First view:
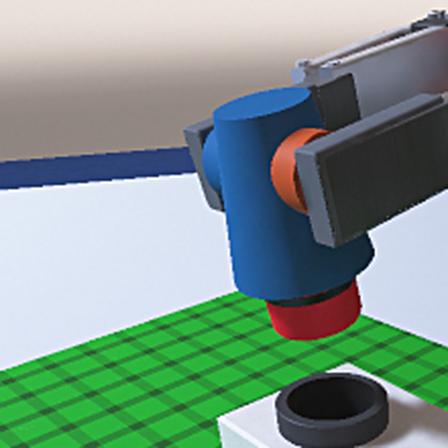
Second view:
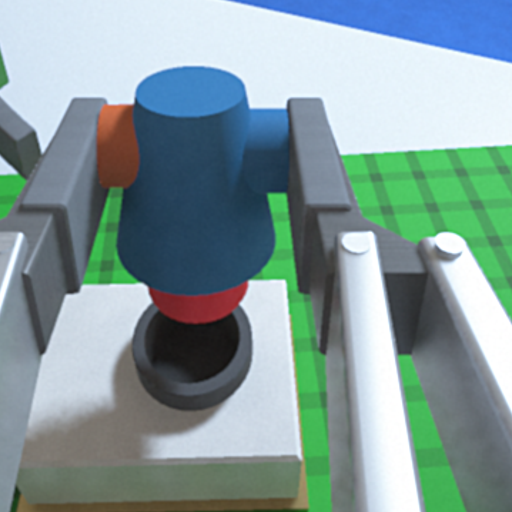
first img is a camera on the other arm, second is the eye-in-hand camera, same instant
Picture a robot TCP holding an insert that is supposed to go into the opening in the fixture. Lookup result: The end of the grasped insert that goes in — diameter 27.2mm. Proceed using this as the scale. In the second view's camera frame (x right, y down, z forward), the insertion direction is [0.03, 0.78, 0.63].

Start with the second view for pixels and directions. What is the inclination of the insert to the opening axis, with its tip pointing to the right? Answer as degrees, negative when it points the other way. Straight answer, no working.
-3
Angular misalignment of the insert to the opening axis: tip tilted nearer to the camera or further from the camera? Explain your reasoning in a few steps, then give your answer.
If it were straight, the insert would be seen about 35° from end-on
It's seen about 45° from end-on
Its top leans 45 - 35 = 10° further from the camera, so its tip points nearer to the camera
So: Nearer
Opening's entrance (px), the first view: (331, 397)
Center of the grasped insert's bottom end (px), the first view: (318, 318)
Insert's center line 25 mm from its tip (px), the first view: (297, 237)
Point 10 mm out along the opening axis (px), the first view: (329, 369)
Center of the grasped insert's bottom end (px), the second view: (198, 284)
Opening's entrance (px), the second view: (192, 336)
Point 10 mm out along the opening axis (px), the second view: (189, 317)
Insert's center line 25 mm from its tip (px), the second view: (195, 211)
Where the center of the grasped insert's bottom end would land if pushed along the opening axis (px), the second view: (203, 336)
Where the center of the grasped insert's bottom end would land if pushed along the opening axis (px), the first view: (325, 393)
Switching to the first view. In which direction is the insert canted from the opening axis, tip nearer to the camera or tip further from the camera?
Further
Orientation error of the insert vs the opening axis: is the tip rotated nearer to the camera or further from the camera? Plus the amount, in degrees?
5° further
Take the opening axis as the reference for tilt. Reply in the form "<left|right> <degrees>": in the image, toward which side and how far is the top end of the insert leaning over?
left 9
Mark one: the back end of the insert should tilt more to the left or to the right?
right
